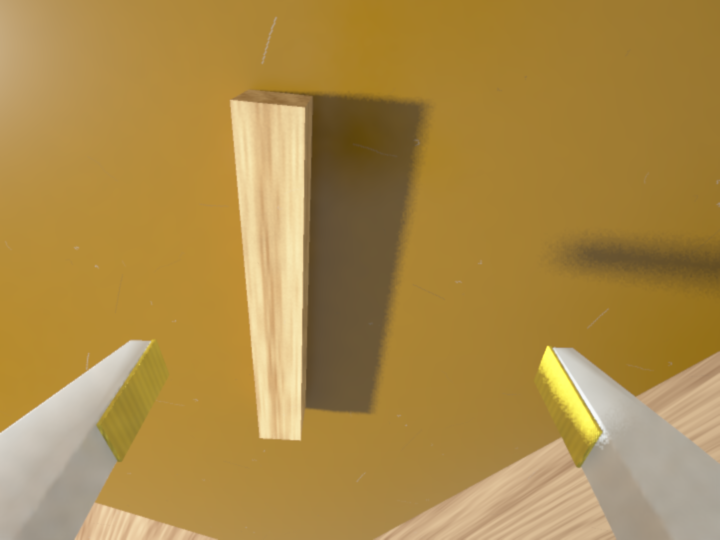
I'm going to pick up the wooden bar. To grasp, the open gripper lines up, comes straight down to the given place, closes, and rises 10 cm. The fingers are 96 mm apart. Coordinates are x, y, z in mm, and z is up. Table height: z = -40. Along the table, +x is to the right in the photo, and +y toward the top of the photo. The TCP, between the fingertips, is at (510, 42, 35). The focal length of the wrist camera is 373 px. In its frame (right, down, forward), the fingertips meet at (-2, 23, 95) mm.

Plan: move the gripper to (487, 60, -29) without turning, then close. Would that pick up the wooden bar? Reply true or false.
true

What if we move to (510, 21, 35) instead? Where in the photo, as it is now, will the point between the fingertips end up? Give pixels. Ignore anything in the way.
(353, 411)

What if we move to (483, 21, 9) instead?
(276, 346)

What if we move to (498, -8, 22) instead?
(321, 433)

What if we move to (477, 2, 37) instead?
(247, 457)

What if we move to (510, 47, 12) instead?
(354, 290)

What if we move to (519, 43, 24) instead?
(385, 328)

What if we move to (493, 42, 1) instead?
(303, 283)
